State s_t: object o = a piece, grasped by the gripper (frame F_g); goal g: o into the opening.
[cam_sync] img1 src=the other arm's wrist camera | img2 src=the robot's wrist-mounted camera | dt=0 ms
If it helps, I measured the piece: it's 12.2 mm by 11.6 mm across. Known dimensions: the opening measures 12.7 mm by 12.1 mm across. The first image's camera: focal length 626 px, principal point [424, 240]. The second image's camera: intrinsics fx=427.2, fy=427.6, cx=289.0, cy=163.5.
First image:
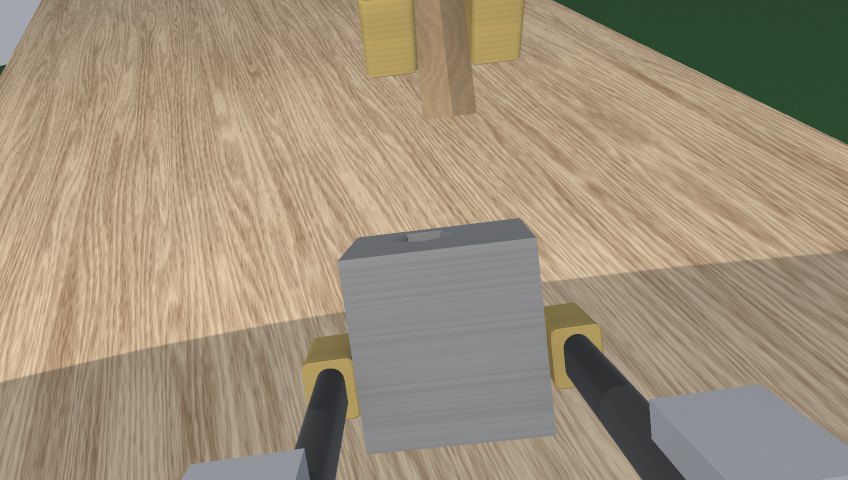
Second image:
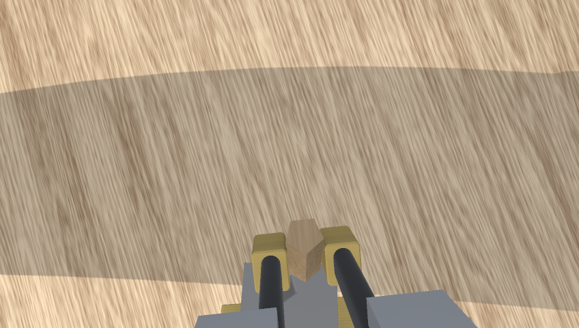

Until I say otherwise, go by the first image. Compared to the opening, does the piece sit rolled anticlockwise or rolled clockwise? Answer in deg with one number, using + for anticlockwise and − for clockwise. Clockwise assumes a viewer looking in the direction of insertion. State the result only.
7
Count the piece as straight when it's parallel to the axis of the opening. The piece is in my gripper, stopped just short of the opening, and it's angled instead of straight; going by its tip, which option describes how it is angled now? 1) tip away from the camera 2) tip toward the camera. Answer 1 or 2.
1
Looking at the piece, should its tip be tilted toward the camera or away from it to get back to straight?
toward
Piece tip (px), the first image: [449, 116]
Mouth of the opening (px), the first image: [422, 236]
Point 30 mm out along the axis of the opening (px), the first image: [406, 107]
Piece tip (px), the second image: [303, 265]
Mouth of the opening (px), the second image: [281, 286]
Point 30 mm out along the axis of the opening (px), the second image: [278, 262]
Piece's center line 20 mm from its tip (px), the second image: [303, 247]
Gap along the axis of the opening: 26.8 mm
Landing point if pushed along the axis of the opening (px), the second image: [303, 287]
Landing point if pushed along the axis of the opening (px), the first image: [462, 231]
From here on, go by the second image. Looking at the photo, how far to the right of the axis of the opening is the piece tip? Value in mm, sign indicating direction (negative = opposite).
9.5
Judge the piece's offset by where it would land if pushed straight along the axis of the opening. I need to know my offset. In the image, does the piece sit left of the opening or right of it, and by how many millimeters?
Right of it, 9.5 mm
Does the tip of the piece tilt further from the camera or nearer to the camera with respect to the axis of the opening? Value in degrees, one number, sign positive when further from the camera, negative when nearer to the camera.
2
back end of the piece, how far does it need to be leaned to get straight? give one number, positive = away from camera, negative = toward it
+2°
